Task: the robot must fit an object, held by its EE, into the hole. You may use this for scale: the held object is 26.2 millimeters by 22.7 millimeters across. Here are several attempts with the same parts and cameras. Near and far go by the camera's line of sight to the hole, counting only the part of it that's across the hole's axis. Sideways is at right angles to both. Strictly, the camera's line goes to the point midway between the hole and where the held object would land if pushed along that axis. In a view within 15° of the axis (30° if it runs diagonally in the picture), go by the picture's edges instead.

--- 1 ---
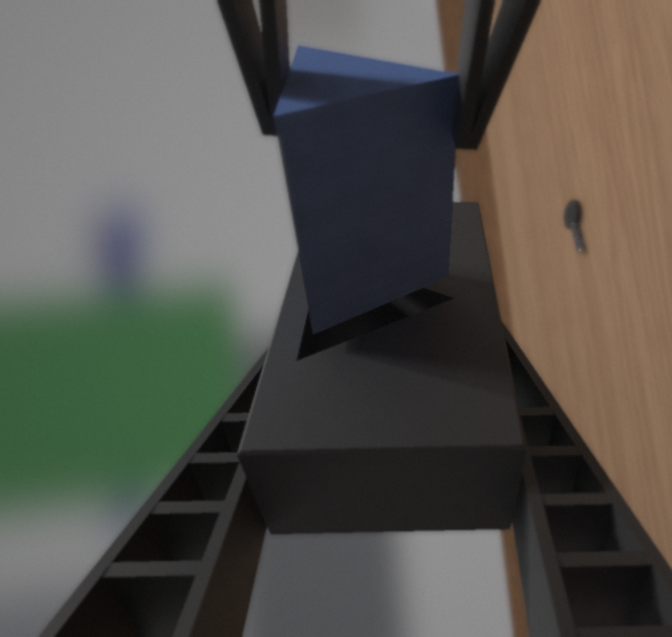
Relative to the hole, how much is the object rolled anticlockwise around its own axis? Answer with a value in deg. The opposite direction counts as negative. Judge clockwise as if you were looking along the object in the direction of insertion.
+3
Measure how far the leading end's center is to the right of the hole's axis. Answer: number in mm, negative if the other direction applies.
+1
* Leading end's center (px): (362, 279)
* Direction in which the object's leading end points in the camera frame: [-0.02, 0.74, 0.67]
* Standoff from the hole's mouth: 3 mm

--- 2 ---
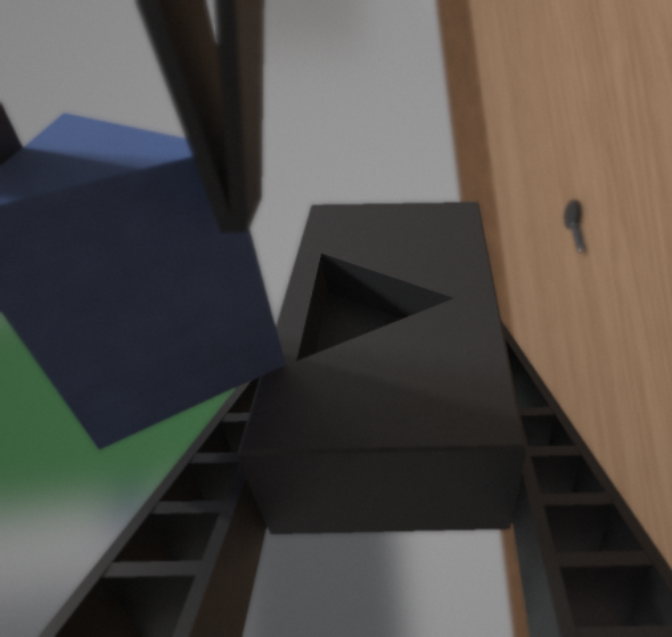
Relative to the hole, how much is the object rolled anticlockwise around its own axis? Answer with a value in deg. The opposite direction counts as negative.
+4
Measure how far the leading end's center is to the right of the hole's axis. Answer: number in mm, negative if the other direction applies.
-29
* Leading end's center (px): (184, 372)
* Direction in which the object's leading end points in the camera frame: [0.01, 0.76, 0.65]
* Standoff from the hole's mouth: 0 mm
